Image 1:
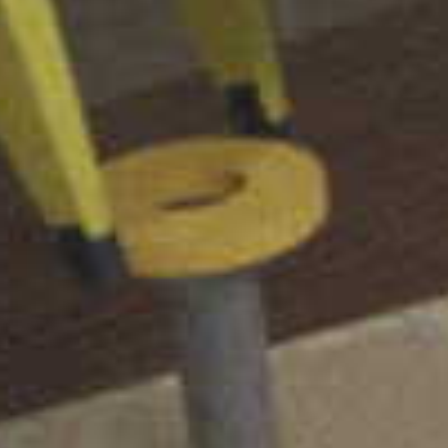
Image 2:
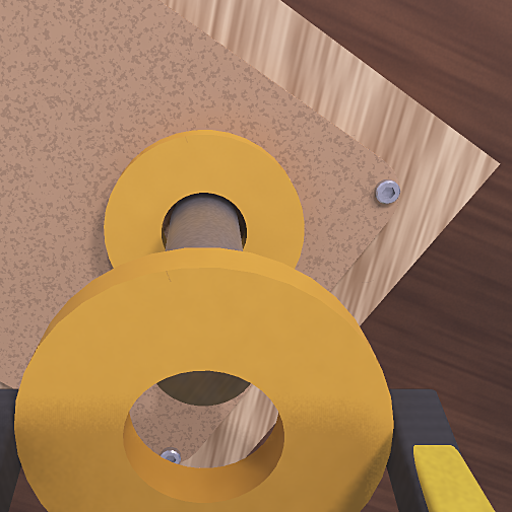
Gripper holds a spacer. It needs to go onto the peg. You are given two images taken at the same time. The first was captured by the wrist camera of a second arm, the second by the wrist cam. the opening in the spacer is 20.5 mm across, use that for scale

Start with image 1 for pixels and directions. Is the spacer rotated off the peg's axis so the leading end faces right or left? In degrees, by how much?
0°
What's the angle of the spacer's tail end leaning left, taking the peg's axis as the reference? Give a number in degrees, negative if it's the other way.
0
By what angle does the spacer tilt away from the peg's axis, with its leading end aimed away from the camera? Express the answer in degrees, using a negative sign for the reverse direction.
0
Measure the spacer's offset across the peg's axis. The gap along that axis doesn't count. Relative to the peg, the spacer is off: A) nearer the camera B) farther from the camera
B
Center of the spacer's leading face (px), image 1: (195, 218)
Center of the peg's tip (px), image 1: (209, 269)
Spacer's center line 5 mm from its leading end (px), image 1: (192, 193)
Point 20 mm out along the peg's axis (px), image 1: (195, 168)
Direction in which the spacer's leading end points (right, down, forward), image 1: [0.16, 0.96, 0.25]
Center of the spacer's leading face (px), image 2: (203, 408)
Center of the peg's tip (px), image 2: (203, 359)
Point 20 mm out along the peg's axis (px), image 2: (203, 451)
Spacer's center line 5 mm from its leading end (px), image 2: (203, 433)
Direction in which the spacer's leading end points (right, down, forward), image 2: [0.00, -0.33, 0.94]
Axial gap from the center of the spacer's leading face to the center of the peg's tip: 9.9 mm
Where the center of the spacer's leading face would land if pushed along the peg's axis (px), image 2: (204, 367)
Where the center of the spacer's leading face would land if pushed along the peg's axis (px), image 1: (202, 268)
